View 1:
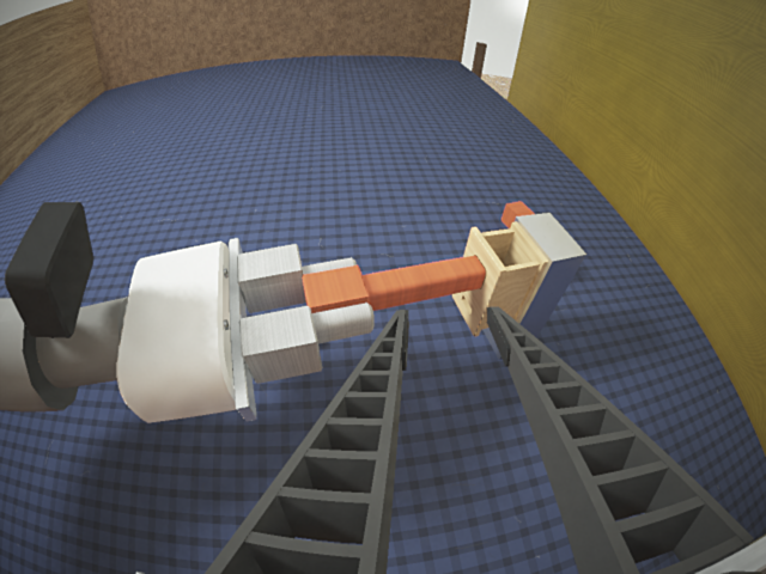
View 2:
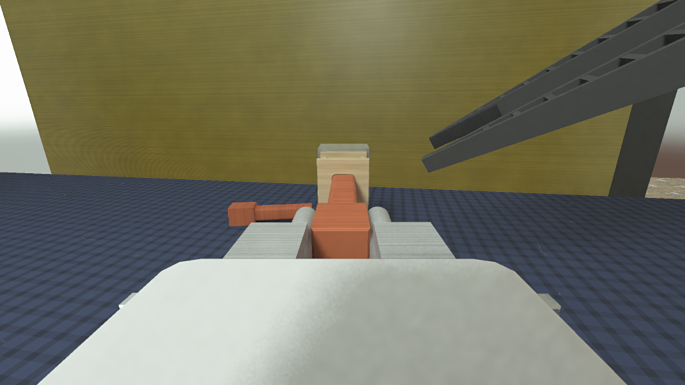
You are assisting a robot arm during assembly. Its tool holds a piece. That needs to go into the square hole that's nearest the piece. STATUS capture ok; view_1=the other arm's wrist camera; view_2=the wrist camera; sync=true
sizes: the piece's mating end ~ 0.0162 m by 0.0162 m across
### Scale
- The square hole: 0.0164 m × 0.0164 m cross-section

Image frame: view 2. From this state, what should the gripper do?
It's lined up and straight, so guide it straight in.
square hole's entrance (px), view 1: [477, 271]
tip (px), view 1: [477, 271]
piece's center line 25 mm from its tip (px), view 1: [439, 279]
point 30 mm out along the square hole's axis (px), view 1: [432, 280]
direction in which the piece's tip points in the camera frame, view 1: [0.95, -0.18, 0.26]
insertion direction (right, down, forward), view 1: [0.95, -0.18, 0.26]
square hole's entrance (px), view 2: [343, 185]
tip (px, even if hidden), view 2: [343, 185]
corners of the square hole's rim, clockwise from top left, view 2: [331, 174], [355, 174], [354, 196], [332, 196]
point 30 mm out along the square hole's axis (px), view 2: [343, 198]
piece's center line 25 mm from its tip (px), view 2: [343, 196]
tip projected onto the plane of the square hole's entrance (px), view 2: [343, 185]
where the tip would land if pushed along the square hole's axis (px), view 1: [477, 271]
